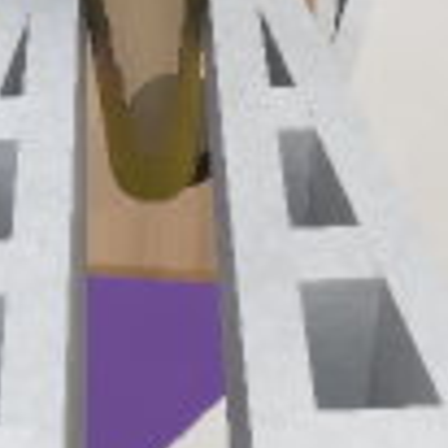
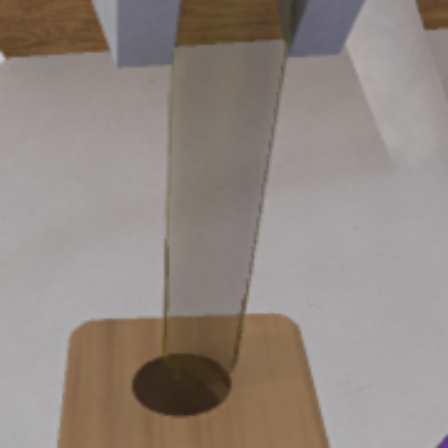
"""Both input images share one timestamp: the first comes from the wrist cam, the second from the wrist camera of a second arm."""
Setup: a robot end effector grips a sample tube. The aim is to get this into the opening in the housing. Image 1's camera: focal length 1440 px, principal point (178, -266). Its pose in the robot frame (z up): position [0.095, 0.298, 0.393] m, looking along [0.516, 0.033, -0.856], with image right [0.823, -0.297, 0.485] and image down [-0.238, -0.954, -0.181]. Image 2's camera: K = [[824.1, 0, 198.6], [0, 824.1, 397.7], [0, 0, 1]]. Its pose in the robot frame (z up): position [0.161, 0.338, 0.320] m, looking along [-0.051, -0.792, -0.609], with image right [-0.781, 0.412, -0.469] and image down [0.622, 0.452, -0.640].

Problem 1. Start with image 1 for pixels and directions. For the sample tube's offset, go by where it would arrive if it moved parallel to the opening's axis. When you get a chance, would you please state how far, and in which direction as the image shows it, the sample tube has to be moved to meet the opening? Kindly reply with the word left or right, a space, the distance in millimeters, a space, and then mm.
right 2.3 mm
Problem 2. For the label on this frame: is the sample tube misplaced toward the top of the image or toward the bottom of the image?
Bottom
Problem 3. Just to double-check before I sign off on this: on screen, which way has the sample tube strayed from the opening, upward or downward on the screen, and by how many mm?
Downward, 2.7 mm
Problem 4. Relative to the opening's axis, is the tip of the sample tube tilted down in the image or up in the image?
down
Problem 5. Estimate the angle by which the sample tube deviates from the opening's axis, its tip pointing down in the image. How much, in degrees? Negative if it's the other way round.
+18
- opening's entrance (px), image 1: (177, 130)
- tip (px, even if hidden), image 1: (153, 160)
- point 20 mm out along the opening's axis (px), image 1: (182, 142)
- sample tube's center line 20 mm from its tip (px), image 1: (149, 98)
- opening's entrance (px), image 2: (181, 383)
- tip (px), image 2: (199, 356)
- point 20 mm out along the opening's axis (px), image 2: (177, 215)
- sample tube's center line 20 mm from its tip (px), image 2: (211, 229)
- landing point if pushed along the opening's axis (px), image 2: (199, 366)
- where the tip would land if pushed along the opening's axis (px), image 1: (153, 159)
